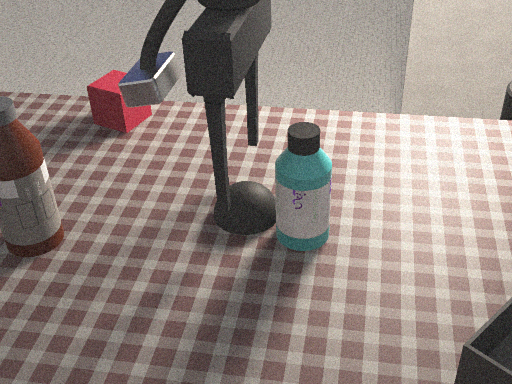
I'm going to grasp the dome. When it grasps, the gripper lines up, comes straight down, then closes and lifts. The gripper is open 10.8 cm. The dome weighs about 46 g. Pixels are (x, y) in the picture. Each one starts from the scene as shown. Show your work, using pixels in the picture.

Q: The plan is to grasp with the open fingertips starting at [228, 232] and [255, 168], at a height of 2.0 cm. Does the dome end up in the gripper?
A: Way in: clear.
The fingers overlap it by 1.3 cm from their tips.
They meet a corner or a slope.
That's too steep for friction to hold.
Answer: No.

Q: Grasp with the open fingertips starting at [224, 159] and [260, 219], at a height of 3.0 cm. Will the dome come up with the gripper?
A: Way in: clear.
The fingers overlap it by 0.3 cm from their tips.
They meet a corner or a slope.
That's too steep for friction to hold.
Answer: No.
